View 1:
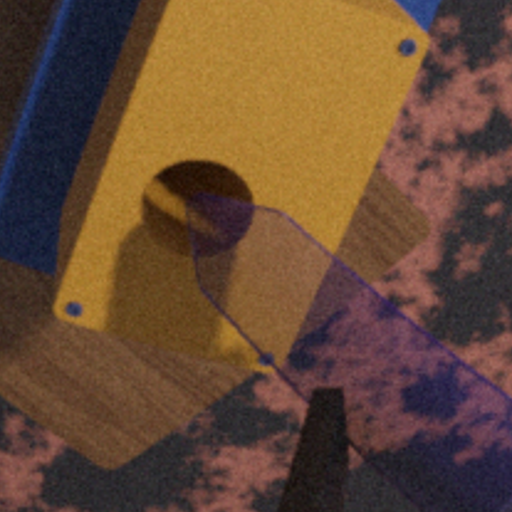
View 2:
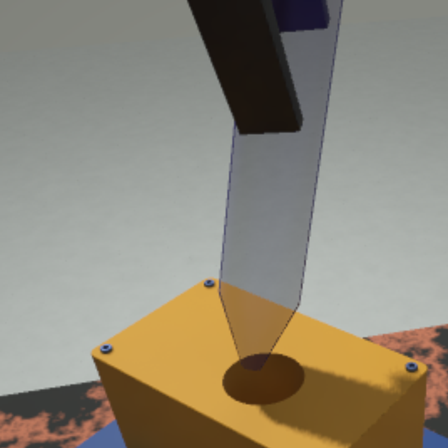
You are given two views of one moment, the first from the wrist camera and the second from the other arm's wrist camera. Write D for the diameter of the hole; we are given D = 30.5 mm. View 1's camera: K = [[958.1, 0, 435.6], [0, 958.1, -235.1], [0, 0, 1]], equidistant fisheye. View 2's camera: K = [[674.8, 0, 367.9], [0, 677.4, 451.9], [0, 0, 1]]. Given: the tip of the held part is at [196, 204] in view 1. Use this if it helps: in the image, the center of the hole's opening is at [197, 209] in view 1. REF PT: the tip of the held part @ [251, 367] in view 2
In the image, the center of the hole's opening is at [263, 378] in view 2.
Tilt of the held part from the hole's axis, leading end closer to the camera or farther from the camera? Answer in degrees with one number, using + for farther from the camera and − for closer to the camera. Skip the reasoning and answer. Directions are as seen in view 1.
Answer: -9
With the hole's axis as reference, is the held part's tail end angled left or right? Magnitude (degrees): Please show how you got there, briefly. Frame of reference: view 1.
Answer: Leading end at [196, 204]
50 mm back along its center line: [306, 313]
If it were straight, that would be at [217, 312]
The difference has a component of 88.9 px right
At about 4.6 px/mm, that's 88.9 / 4.6 = 19.3 mm
Its tail end leans asin(19.3 / 50) = 23° that way, so its leading end points left
So: right, 23°
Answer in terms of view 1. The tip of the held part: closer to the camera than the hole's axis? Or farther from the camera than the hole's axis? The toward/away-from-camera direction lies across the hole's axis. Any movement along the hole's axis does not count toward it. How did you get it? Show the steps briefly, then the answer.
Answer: View 1: leading end at [196, 204], hole at [197, 209]
View 2: leading end at [251, 367], hole at [263, 378]
Let g be the gap along the axis, d the offset away from view 1's camera, and s the offset to the right in view 1
s ≈ 0.1 mm
In view 1 it looks -1.3 mm out along the axis: 0.49 g + 0.87 d = -1.3
In view 2 it looks 4.5 mm out along the axis: 0.78 g - 0.2 d + 0.59 s = 4.5
Solving: g = 4.6 mm, d = -4.1 mm
So: closer
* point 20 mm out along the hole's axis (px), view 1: [204, 247]
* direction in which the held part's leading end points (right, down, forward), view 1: [-0.65, -0.16, 0.74]
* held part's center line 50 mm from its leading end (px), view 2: [268, 225]
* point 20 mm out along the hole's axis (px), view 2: [256, 333]
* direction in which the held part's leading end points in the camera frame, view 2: [-0.18, 0.90, 0.39]
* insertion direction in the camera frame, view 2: [0.01, 0.70, 0.71]
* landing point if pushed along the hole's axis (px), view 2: [253, 377]
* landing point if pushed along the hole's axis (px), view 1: [195, 196]
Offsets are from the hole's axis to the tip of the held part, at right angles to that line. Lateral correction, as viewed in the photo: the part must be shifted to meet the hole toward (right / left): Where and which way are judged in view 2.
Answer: Right
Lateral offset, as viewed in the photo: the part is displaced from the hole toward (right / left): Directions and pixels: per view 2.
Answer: Left
